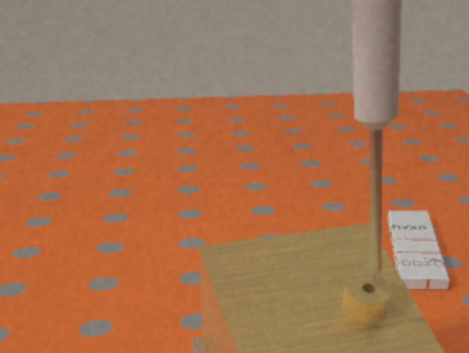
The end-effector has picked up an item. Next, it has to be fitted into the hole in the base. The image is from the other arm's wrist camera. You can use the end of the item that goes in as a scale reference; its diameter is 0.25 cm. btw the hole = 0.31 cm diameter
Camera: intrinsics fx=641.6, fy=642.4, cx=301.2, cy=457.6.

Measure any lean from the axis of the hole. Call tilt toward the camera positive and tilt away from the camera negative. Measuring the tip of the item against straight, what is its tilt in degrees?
+9°
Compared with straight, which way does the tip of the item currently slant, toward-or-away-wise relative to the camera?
Toward the camera
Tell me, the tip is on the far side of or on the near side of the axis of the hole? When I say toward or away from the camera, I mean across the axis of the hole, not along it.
far side
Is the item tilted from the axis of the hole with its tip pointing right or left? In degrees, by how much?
13 degrees right
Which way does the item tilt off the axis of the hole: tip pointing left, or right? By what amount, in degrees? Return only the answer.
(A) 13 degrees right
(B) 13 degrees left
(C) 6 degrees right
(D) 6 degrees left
A
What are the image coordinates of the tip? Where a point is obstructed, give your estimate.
[375, 283]
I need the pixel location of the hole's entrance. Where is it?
[368, 288]
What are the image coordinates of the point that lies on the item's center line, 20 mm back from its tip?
[375, 196]
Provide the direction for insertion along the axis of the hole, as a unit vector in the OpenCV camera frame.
[-0.11, 0.53, 0.84]
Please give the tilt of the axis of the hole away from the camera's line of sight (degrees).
49
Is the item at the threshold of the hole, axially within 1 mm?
yes
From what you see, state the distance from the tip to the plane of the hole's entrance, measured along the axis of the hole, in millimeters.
0.2
